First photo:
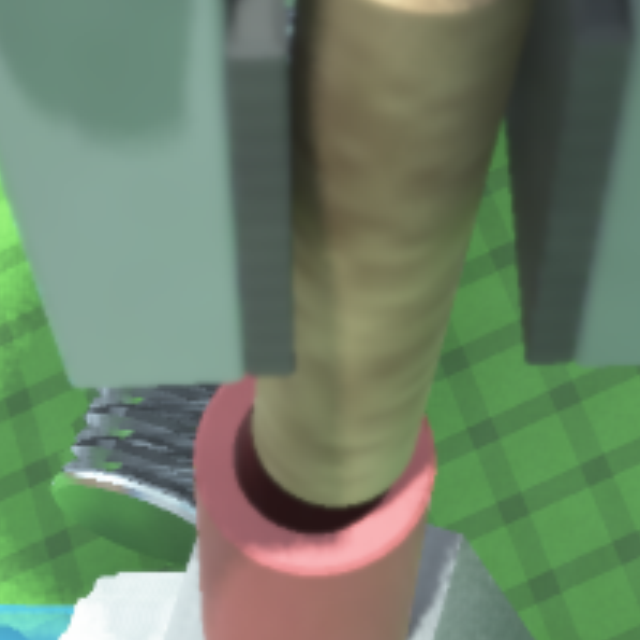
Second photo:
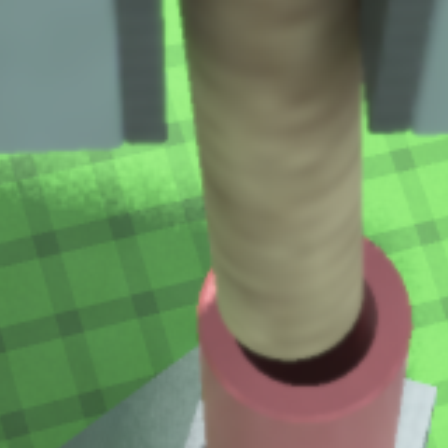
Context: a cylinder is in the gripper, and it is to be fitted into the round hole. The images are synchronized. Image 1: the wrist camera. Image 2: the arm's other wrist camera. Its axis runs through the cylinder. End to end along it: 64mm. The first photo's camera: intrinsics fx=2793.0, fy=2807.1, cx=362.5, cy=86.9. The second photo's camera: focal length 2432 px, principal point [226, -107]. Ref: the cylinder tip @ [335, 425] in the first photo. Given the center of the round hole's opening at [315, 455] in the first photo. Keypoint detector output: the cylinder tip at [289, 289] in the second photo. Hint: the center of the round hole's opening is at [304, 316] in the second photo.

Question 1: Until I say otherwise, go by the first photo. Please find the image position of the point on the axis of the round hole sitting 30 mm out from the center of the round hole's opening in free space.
[326, 257]
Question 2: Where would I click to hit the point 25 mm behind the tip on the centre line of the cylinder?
[363, 270]
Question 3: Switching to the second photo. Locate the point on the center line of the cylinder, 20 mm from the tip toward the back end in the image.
[281, 161]
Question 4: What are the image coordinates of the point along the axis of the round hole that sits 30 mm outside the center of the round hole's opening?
[311, 137]
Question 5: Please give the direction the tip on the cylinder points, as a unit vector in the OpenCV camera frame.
[0.05, 0.53, 0.85]
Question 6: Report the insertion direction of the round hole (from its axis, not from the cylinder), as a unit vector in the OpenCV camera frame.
[0.01, 0.50, 0.86]
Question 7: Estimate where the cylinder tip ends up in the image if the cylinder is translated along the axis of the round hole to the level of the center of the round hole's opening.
[288, 316]
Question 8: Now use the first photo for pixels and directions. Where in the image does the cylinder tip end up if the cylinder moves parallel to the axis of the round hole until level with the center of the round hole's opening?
[332, 455]
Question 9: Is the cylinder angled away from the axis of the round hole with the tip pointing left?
yes
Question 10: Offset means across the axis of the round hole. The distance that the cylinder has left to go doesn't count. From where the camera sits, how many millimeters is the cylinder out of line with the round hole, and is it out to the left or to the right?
1.1 mm, to the right
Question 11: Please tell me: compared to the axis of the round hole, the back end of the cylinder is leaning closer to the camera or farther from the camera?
closer
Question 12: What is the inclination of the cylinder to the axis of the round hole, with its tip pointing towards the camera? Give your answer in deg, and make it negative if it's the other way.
-2
